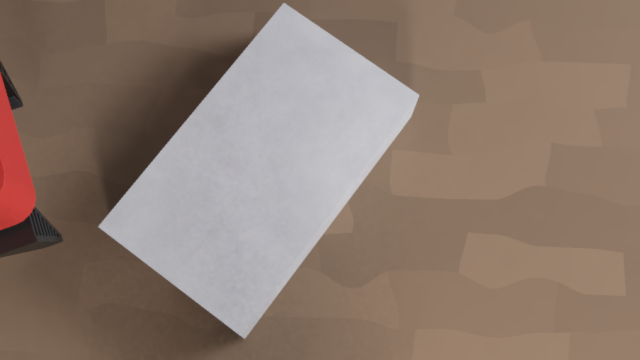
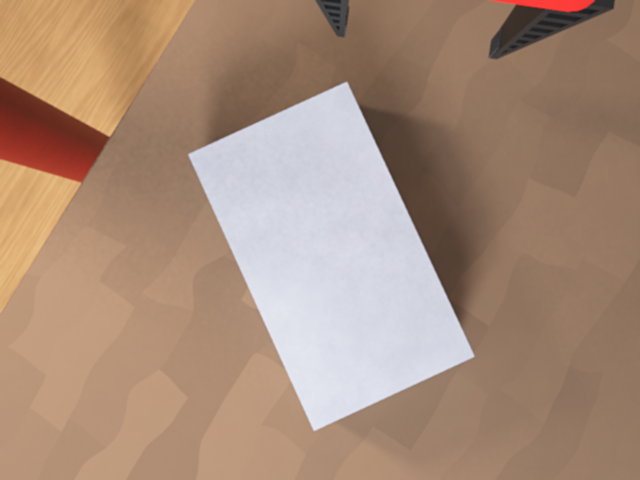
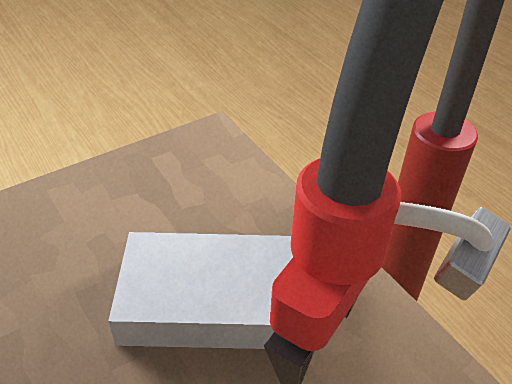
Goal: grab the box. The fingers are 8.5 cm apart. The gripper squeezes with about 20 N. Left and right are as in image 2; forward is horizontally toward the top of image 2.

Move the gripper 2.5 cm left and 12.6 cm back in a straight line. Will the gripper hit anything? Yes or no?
No
